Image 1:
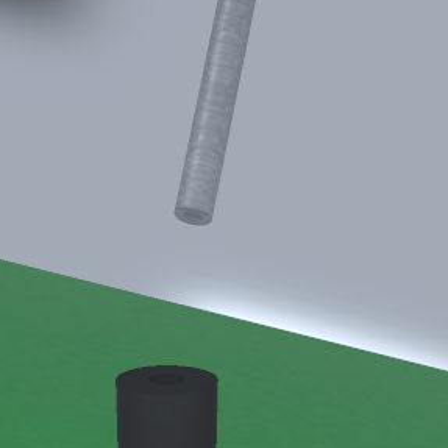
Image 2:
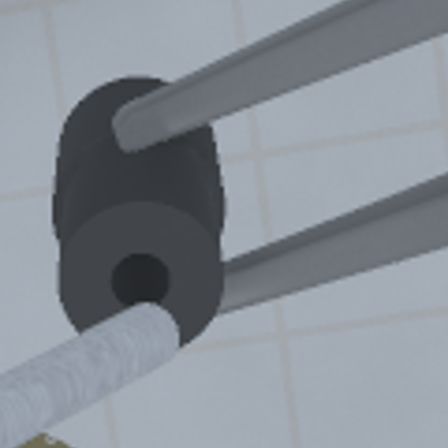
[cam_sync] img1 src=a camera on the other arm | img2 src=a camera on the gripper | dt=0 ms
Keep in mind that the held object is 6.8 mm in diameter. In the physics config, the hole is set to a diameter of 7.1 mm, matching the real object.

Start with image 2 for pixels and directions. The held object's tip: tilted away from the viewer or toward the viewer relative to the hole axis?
Away
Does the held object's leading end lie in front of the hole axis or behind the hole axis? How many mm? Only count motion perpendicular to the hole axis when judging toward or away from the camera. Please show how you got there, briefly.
Image 2: tip at (150, 334), hole at (140, 281)
Image 1: tip at (192, 216), hole at (166, 379)
Let g be the gap along the axis, d the offset away from image 2's camera, and s the offset to the right in image 2
s ≈ 0.9 mm
In image 2 it looks 5.6 mm out along the axis: 0.34 g + 0.94 d - 0.01 s = 5.6
In image 1 it looks 28.5 mm out along the axis: 0.96 g + 0.07 d - 0.28 s = 28.5
Solving: g = 30.3 mm, d = -5.0 mm
Answer: 5.0 mm in front
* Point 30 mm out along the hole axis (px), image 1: (166, 217)
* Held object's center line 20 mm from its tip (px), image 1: (214, 111)
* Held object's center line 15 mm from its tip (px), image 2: (71, 376)
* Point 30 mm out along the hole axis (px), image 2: (143, 378)
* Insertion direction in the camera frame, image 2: [0.11, -0.43, 0.90]
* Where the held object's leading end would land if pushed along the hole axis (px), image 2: (146, 241)
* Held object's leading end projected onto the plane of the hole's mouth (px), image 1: (191, 382)
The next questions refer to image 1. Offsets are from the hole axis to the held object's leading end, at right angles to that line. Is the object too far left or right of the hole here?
right
